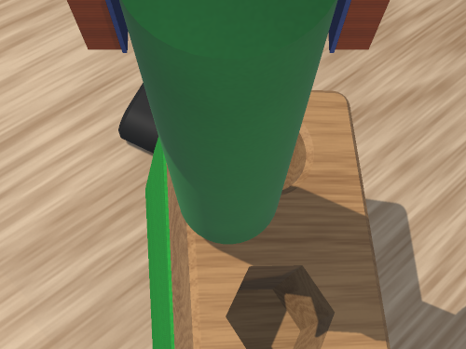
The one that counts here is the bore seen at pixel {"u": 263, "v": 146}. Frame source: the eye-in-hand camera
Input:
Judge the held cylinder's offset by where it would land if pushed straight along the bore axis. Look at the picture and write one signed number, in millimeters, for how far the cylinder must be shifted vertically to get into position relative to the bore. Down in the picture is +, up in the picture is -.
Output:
-21 mm

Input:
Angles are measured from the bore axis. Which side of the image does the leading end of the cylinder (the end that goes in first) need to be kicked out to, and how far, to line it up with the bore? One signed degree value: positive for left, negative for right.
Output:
13°

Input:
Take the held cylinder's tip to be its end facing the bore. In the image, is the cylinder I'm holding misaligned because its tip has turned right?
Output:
Yes

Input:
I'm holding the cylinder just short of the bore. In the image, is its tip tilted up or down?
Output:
Up

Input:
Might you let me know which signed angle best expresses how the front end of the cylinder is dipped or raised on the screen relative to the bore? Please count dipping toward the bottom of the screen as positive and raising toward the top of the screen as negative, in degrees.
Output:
-6°

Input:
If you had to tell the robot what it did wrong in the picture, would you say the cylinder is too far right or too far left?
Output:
I'd say it's too far left.
